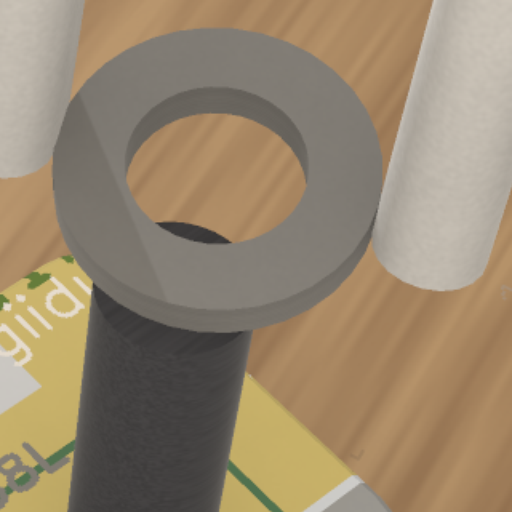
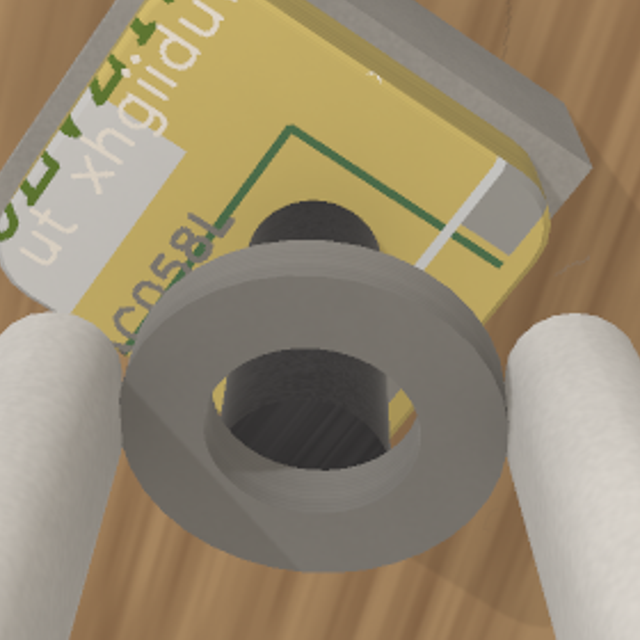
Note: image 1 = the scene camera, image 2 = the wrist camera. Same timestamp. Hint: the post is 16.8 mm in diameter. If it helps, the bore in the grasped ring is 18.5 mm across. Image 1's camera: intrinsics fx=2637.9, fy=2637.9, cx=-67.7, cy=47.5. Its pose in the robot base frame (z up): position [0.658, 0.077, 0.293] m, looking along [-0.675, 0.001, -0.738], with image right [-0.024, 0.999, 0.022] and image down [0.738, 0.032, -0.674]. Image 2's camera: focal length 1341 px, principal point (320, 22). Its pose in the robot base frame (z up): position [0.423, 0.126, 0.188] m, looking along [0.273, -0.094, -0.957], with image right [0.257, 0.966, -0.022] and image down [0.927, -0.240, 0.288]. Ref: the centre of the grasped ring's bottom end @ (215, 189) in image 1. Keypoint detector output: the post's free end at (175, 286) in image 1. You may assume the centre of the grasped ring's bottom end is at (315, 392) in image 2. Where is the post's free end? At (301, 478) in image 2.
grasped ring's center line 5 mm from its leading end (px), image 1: (216, 164)
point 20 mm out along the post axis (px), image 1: (194, 158)
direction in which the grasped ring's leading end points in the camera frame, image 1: [0.07, 0.55, 0.83]
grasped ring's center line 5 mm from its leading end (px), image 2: (311, 433)
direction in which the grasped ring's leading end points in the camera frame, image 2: [0.07, -0.45, 0.89]
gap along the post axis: 3.0 mm
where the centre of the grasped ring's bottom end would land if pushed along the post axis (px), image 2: (316, 373)
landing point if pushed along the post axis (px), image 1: (212, 208)
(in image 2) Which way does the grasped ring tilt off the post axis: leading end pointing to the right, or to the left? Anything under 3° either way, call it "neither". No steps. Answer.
neither
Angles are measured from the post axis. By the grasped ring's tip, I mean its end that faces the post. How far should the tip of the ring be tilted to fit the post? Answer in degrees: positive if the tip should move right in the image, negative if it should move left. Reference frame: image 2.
-2°
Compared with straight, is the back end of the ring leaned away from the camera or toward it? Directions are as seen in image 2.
Away from the camera
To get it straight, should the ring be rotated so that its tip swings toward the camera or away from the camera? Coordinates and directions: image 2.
Away from the camera
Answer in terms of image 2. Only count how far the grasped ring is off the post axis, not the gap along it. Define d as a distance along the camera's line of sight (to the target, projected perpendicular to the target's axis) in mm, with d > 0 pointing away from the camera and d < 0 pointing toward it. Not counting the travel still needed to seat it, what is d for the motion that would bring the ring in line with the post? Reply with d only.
11.1
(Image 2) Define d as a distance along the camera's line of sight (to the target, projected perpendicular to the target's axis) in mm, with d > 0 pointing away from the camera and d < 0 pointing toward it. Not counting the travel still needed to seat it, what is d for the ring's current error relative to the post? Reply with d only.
-11.1
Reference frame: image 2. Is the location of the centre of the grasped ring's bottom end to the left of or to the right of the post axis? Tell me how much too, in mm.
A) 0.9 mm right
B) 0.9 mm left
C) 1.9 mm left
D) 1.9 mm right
A
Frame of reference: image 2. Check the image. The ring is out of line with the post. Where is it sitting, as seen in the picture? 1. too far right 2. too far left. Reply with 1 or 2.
1
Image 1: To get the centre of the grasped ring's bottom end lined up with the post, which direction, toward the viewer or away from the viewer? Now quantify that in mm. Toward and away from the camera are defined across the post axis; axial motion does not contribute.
10.9 mm toward
